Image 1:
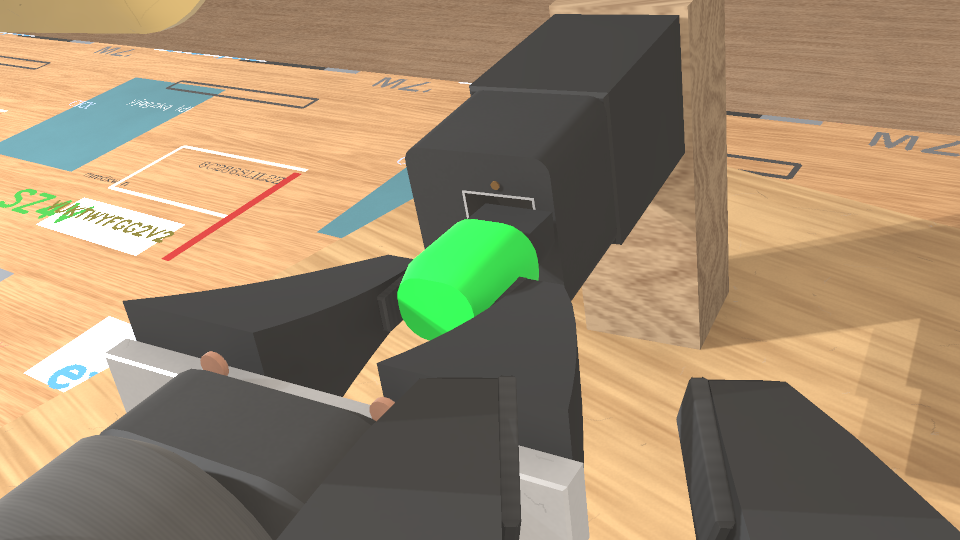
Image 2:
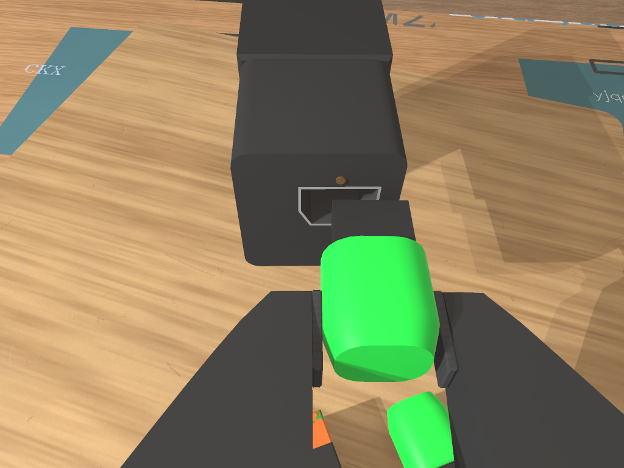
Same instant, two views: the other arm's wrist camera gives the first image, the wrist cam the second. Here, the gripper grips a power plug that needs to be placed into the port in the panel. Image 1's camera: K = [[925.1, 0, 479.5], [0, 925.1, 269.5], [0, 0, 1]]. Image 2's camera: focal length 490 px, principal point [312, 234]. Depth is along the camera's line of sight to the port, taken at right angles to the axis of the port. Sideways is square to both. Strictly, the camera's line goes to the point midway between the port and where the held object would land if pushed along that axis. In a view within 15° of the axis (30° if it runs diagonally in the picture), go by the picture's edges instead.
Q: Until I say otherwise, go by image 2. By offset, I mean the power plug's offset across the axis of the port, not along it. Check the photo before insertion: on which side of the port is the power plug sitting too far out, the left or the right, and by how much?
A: The right, 6.2 mm
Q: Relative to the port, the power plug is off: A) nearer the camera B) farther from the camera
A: B
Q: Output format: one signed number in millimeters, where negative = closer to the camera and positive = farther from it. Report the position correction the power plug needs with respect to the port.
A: -1.1
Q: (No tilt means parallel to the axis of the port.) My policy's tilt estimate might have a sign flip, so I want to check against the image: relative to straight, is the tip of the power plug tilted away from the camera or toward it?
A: The tip is tilted away from the camera.
